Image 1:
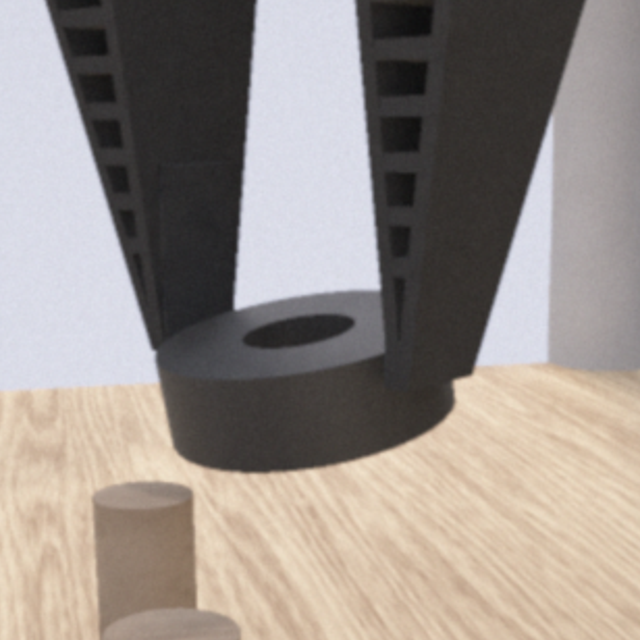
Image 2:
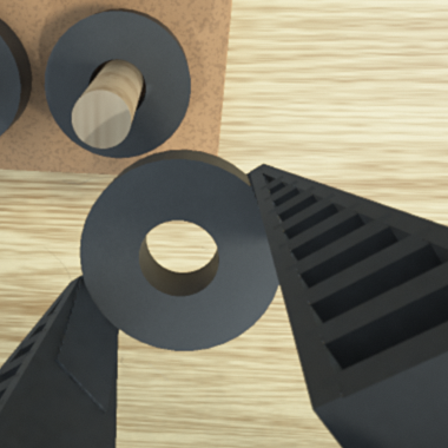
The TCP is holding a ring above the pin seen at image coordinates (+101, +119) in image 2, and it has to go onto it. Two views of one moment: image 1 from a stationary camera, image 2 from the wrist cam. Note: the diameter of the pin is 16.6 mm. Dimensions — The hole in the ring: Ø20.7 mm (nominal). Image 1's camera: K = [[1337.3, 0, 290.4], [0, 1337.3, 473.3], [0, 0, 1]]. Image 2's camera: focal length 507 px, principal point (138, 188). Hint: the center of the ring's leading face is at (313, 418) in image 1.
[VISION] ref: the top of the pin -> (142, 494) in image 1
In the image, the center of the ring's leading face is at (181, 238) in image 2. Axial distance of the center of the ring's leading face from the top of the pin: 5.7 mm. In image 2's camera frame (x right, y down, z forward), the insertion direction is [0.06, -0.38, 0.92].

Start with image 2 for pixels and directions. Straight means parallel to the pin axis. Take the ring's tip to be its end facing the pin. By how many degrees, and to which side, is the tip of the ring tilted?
5° to the right
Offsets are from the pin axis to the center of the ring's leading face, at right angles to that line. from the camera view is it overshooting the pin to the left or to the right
to the right
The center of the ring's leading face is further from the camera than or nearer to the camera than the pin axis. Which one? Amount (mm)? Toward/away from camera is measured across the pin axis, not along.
29.9 mm further
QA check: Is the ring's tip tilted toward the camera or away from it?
The tip is tilted 9° away from the camera.
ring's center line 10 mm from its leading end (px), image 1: (304, 366)
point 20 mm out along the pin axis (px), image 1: (137, 374)
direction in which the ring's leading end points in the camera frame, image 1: [0.16, 0.92, 0.36]
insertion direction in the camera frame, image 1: [0.01, 0.96, 0.26]
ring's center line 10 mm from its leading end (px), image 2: (180, 250)
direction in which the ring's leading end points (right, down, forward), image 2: [0.14, -0.22, 0.97]
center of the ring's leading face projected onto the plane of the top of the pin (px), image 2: (181, 229)
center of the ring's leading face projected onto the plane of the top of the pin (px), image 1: (313, 448)
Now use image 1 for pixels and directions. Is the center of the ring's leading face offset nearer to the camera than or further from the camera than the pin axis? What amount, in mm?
27.9 mm further
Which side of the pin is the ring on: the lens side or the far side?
the far side
